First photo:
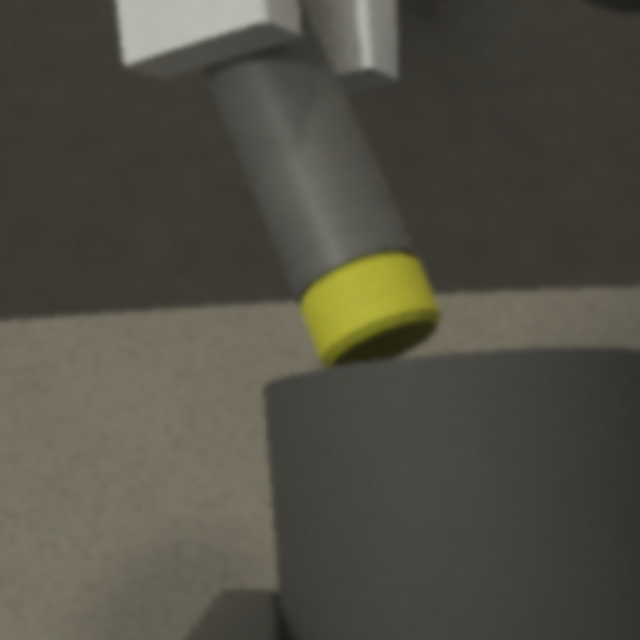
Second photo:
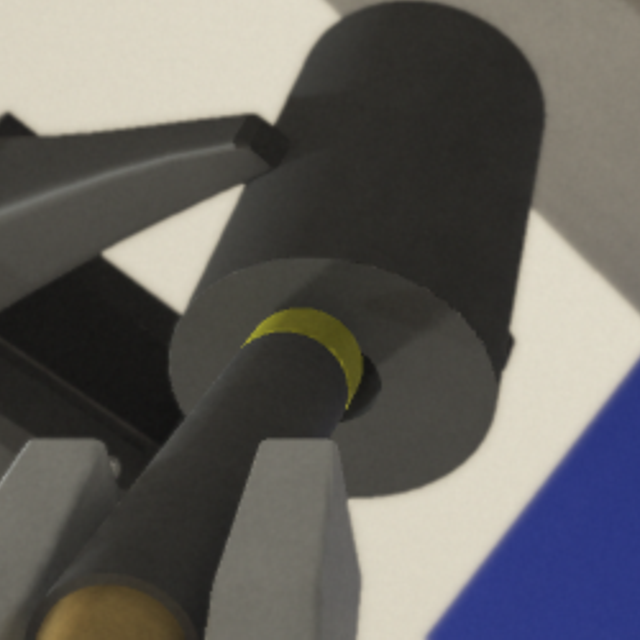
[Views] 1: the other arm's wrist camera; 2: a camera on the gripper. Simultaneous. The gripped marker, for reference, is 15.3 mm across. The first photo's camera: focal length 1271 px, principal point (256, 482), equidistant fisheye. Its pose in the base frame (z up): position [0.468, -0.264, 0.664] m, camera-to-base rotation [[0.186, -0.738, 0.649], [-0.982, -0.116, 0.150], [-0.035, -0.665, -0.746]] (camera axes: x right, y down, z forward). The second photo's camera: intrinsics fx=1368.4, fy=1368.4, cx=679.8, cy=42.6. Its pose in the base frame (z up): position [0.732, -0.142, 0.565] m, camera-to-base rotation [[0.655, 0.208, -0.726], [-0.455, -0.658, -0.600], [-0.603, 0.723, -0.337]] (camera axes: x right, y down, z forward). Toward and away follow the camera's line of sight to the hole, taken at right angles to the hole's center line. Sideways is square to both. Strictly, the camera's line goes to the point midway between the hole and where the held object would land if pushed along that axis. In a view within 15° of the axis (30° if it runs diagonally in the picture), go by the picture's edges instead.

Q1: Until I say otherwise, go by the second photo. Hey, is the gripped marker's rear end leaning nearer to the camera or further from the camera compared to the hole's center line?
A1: nearer
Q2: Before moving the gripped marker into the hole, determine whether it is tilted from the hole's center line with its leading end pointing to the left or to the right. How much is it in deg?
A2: 7° right
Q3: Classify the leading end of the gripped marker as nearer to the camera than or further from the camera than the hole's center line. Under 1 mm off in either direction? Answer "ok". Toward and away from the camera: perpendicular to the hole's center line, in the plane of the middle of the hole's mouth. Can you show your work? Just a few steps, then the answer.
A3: The second photo: leading end at (305, 360), hole at (323, 380)
The first photo: leading end at (384, 346), hole at (443, 371)
Let g be the gap along the axis, d the offset away from the second photo's camera, and s the offset to the right in the second photo
s ≈ -3.0 mm
In the second photo it looks -1.9 mm out along the axis: 0.72 g + 0.7 d + 0.01 s = -1.9
In the first photo it looks 3.5 mm out along the axis: 1.0 g + 0.06 d - 0.06 s = 3.5
Solving: g = 3.7 mm, d = -6.5 mm
Final answer: nearer
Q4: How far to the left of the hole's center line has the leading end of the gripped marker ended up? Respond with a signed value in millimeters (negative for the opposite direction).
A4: 3.0
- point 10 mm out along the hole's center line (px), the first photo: (435, 285)
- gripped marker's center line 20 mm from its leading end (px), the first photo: (324, 200)
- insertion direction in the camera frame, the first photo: [0.08, 1.00, -0.01]
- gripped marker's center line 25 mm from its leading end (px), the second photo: (246, 450)
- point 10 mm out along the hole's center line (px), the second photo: (305, 436)
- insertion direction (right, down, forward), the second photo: [0.01, -0.50, 0.86]
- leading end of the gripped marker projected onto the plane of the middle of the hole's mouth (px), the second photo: (312, 340)
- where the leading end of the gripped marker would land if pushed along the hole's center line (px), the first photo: (387, 378)
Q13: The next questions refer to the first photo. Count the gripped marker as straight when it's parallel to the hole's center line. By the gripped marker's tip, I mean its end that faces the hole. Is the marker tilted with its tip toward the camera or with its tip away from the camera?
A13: It's tilted 10° with its tip toward the camera.
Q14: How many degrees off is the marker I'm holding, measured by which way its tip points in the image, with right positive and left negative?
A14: 17°
